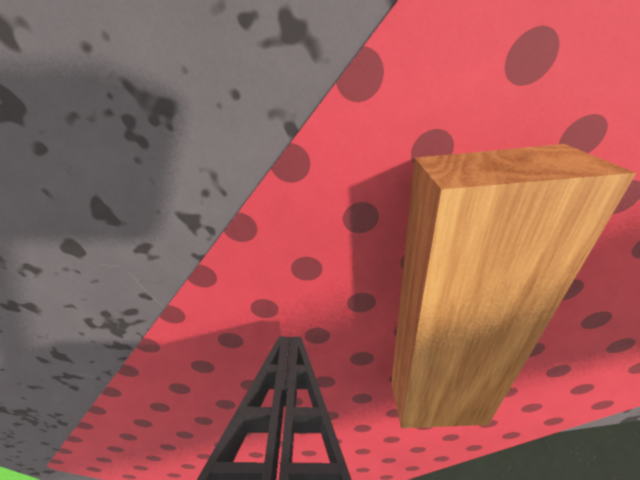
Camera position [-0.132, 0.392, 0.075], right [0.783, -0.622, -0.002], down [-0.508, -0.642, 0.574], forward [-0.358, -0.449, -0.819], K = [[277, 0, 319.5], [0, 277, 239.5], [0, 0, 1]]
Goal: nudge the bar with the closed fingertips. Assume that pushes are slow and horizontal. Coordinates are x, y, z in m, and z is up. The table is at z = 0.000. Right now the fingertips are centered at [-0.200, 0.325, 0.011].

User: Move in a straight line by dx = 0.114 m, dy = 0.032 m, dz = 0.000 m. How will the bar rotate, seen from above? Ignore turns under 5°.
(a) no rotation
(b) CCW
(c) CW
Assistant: c

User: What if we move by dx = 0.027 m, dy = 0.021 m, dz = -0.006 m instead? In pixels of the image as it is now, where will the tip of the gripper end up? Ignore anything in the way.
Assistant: [311, 271]

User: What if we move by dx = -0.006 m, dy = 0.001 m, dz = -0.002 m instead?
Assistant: [279, 345]

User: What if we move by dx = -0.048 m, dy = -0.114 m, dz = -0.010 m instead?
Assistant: [353, 439]
